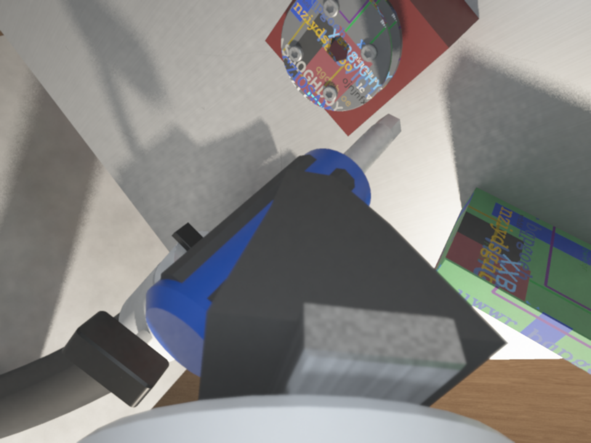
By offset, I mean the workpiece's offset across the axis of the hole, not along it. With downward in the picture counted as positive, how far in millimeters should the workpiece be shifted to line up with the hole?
-22 mm
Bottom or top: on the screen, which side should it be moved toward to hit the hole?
top
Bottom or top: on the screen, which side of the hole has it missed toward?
bottom
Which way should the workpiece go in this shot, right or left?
It should go left.
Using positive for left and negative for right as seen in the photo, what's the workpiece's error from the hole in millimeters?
-28 mm
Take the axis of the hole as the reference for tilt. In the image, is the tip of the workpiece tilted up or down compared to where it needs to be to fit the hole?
up
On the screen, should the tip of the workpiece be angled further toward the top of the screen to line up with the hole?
No
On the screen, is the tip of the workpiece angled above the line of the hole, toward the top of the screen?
Yes
